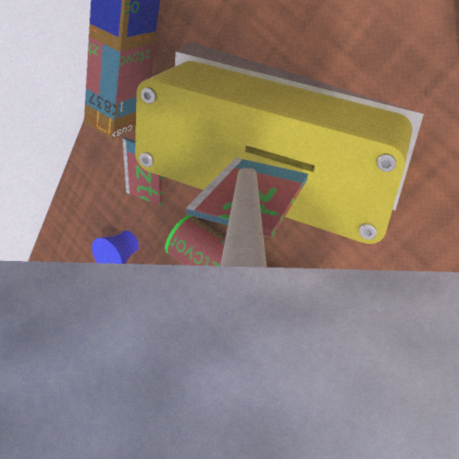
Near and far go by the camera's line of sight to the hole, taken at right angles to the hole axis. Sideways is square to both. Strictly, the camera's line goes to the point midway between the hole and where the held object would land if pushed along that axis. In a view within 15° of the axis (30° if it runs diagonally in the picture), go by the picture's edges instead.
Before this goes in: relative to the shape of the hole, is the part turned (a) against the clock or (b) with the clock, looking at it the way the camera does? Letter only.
a

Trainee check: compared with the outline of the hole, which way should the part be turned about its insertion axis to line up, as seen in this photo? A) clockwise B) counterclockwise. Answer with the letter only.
A

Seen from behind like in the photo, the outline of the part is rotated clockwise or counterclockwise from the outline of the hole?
counterclockwise

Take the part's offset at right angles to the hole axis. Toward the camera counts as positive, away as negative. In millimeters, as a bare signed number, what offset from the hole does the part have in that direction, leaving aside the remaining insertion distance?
1.4
